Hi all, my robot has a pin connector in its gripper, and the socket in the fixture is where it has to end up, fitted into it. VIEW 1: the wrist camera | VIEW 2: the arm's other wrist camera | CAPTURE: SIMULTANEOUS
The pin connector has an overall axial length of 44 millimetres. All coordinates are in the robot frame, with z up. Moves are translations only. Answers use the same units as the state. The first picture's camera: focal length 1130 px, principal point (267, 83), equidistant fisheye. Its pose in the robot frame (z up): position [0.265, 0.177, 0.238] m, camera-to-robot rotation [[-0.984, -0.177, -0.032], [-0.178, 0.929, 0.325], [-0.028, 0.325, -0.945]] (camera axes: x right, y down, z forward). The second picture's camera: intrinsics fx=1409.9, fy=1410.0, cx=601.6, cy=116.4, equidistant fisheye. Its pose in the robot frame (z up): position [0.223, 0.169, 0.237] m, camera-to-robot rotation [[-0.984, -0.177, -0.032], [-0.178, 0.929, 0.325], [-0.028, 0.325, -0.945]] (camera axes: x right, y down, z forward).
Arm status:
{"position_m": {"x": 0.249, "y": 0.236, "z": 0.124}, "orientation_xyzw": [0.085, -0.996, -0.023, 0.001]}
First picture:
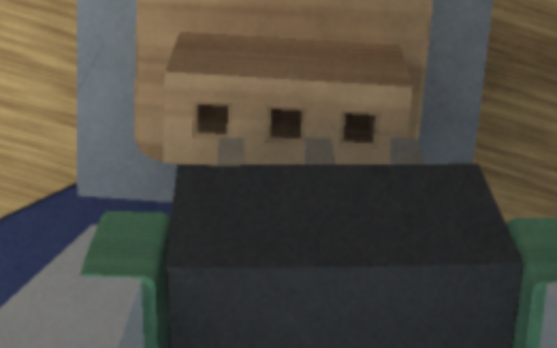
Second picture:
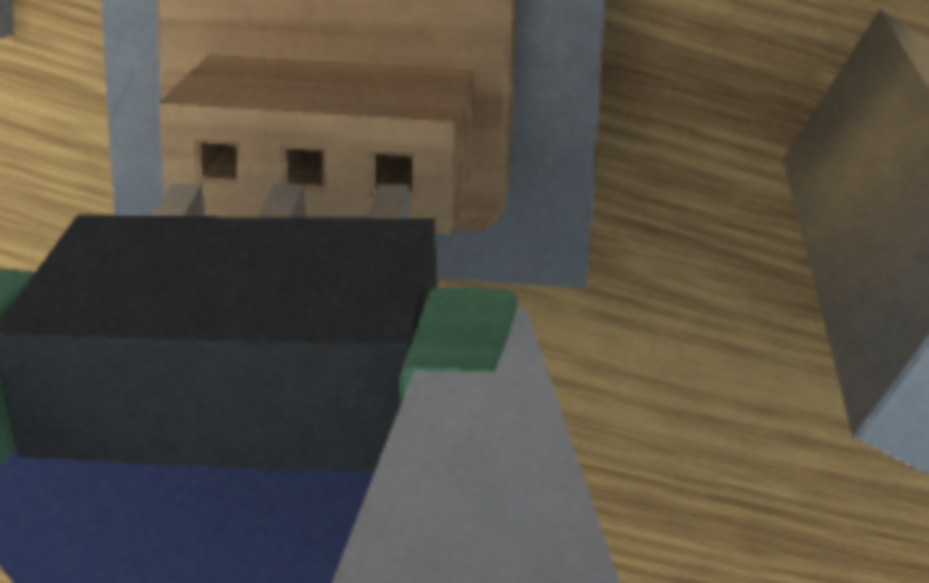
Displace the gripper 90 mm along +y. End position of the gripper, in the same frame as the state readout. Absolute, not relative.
{"x": 0.249, "y": 0.326, "z": 0.124}
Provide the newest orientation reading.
[0.085, -0.996, -0.023, 0.001]
